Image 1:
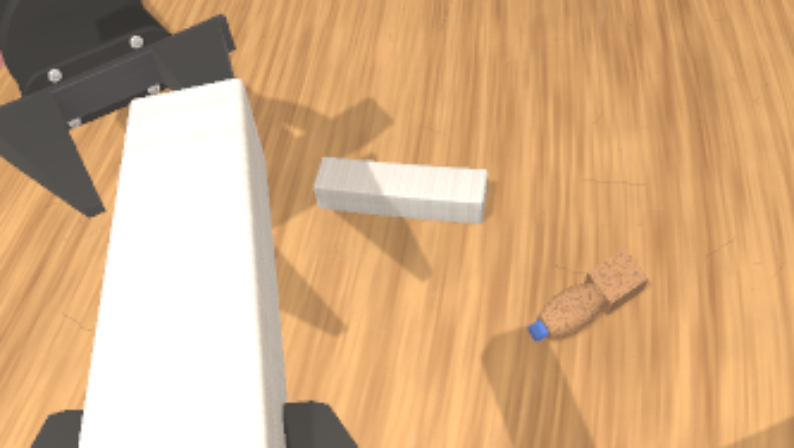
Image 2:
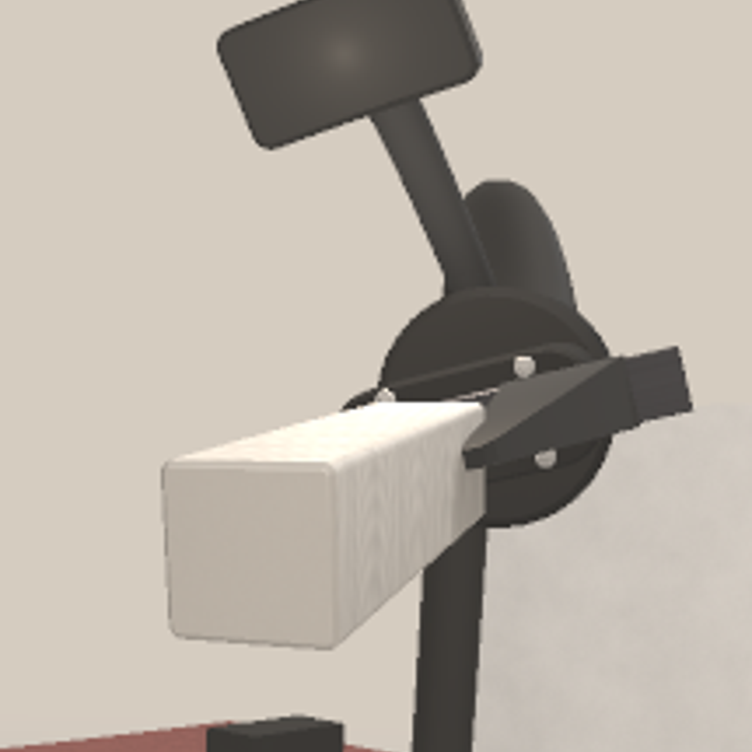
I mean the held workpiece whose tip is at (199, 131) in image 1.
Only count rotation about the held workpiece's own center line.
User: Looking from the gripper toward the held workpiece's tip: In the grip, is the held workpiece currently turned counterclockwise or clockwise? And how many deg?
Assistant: counterclockwise, 14 deg

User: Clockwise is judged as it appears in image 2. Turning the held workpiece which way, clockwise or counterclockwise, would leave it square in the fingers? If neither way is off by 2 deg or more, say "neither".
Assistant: counterclockwise

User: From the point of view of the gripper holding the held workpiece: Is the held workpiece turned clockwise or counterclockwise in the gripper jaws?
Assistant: counterclockwise

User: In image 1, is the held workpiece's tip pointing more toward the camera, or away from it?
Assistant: away

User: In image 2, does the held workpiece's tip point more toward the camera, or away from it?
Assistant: toward

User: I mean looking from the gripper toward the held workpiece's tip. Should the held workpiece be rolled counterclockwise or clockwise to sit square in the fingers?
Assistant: clockwise
